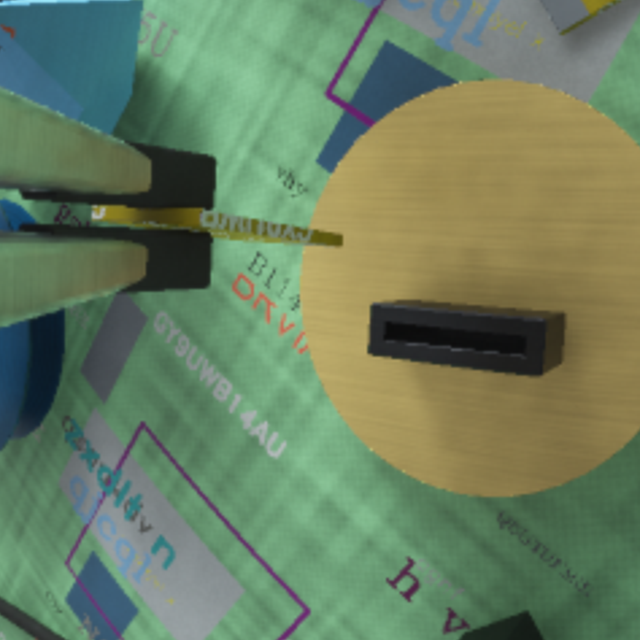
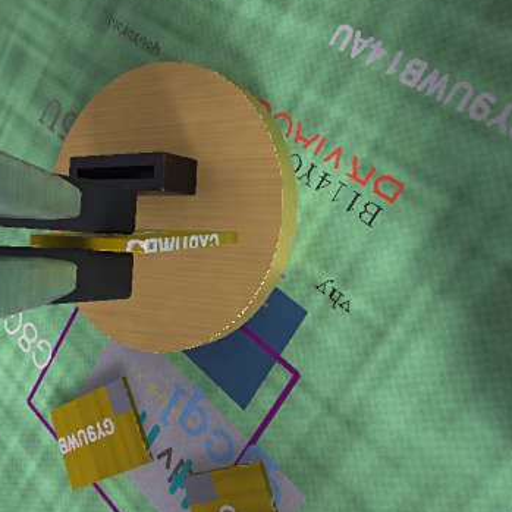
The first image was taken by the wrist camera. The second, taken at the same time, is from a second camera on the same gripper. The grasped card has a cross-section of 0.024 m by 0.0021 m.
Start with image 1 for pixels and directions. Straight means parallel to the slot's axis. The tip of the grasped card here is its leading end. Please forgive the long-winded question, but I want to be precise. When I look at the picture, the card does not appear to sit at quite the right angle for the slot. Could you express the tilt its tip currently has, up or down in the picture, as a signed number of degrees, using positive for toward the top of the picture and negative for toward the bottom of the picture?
-4°
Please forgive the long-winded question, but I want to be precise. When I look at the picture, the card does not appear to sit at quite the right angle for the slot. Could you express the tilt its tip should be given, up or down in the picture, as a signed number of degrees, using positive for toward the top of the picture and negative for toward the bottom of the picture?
+4°
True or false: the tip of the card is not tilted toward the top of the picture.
True
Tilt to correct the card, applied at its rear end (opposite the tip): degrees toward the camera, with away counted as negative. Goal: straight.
3°
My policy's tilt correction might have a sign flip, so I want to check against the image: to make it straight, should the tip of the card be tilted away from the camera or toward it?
The tip should be tilted away from the camera.
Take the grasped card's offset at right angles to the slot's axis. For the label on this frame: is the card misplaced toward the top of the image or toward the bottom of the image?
Top
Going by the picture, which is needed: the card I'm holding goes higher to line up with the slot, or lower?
lower
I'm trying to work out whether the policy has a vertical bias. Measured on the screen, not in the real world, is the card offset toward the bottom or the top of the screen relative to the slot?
Top
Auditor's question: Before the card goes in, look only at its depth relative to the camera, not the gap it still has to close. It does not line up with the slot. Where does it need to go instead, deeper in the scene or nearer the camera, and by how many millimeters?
Nearer the camera, 26.1 mm
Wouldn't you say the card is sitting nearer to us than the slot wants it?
No
